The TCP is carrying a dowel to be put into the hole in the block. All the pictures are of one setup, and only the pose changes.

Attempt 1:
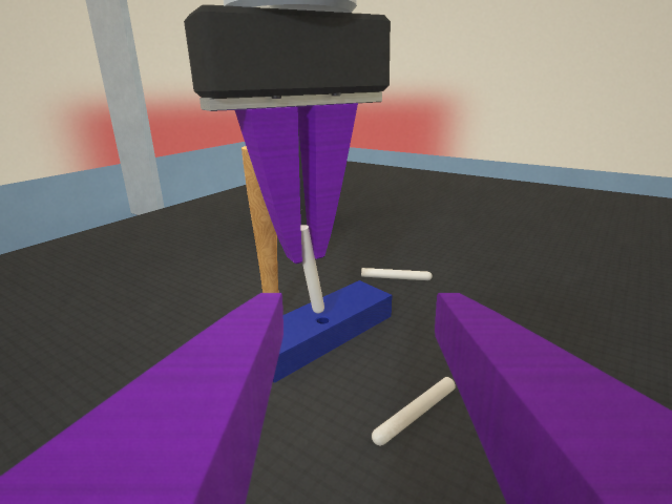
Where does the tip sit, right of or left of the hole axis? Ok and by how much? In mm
left, 2 mm

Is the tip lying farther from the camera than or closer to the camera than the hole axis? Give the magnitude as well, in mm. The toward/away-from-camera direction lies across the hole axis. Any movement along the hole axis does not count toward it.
farther, 1 mm

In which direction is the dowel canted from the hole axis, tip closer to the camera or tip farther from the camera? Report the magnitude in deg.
farther, 3.9 degrees

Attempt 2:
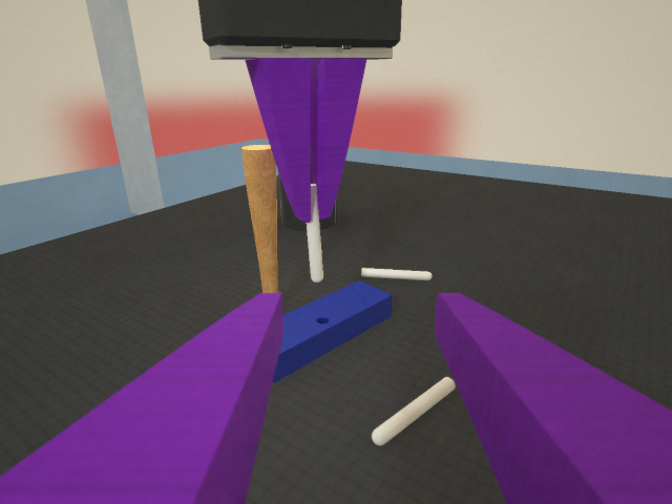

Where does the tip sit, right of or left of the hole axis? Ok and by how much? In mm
left, 3 mm

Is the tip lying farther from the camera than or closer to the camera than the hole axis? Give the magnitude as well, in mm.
0 mm

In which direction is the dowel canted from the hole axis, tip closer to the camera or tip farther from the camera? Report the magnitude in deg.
closer, 8.1 degrees

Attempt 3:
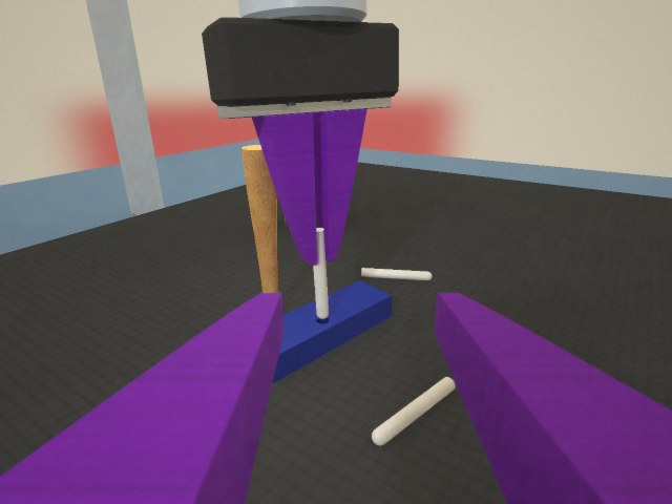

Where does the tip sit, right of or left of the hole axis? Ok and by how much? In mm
0 mm

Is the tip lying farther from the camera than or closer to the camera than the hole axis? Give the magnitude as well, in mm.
0 mm

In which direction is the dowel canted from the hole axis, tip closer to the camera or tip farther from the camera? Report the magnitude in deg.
closer, 2.5 degrees

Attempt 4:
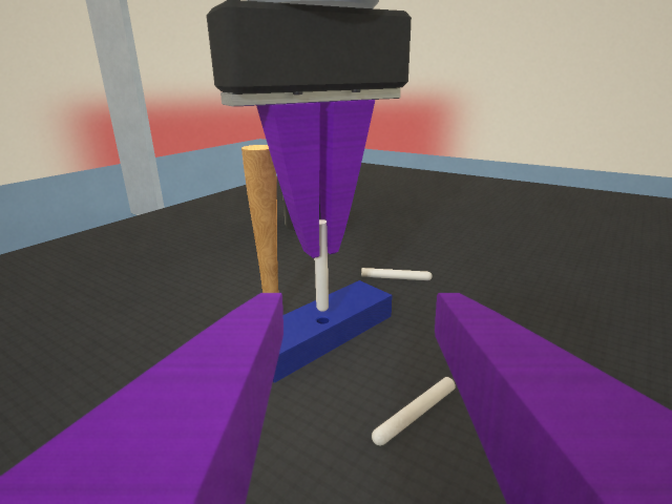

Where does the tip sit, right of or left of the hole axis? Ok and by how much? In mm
0 mm

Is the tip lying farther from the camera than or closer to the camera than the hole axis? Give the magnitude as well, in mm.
0 mm

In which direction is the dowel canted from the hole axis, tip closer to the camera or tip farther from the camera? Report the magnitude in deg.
0.0 degrees

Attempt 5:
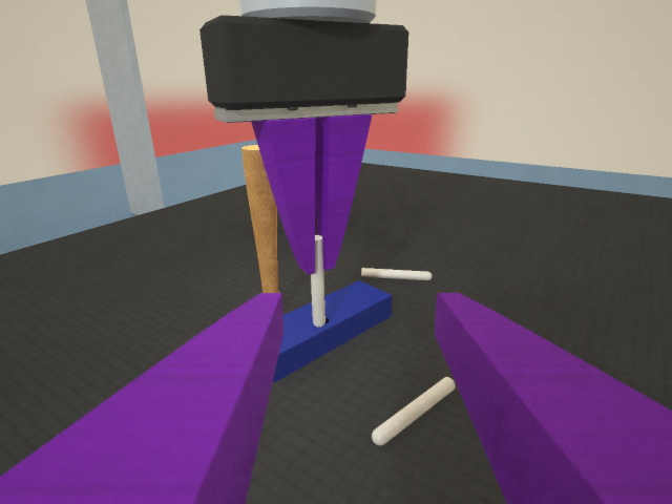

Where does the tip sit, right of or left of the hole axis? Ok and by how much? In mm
left, 3 mm

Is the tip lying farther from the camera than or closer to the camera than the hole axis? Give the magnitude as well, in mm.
closer, 8 mm

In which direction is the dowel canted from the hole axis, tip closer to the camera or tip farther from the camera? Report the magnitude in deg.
farther, 0.6 degrees

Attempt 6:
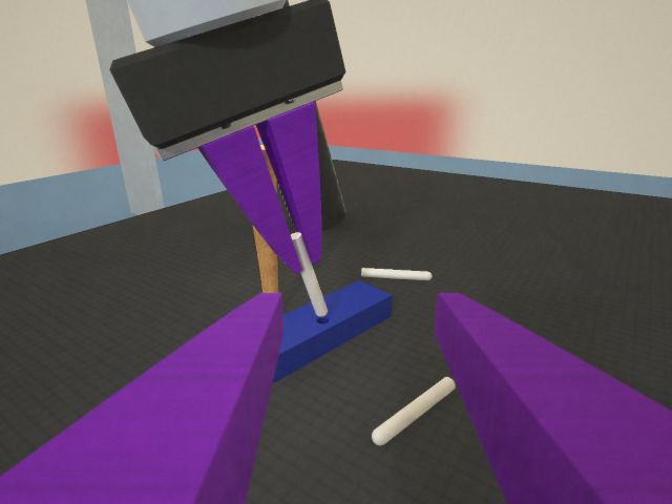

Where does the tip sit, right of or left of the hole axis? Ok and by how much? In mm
0 mm

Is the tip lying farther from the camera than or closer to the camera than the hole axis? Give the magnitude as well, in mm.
closer, 2 mm

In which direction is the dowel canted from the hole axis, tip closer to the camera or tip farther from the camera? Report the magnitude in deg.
farther, 7.9 degrees

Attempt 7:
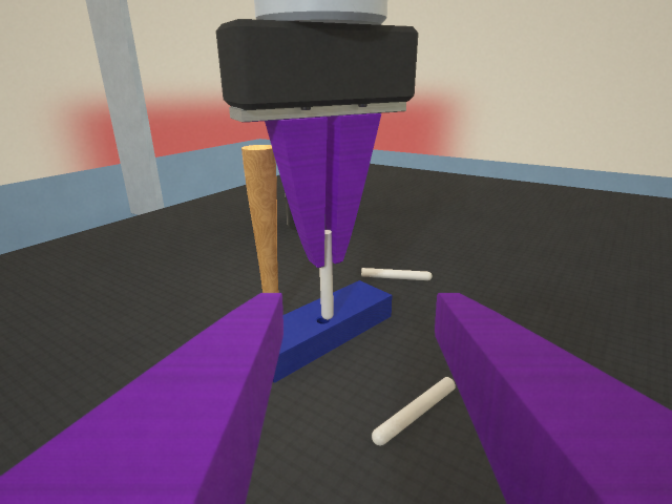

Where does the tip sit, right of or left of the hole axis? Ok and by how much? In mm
right, 3 mm

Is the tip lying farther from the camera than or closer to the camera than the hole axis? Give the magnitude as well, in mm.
farther, 1 mm

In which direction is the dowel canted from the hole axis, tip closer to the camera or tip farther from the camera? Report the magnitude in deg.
farther, 0.1 degrees
